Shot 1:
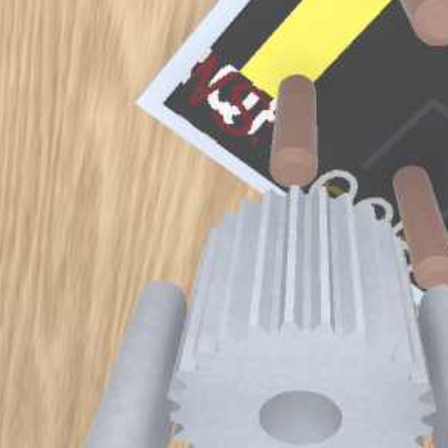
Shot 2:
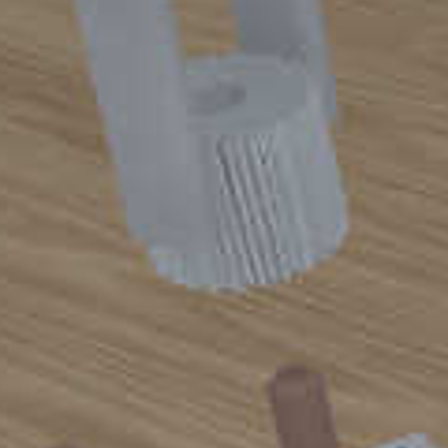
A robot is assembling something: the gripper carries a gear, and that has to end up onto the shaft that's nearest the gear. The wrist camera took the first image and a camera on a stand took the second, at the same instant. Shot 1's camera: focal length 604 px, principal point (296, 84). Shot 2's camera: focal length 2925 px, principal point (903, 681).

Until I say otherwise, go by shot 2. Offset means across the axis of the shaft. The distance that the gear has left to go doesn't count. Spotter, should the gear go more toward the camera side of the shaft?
No
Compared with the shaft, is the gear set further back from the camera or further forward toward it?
Further forward
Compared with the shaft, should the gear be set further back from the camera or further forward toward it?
Further back
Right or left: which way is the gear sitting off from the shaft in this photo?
left
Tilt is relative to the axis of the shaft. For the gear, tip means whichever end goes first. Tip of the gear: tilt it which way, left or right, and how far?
2° to the left
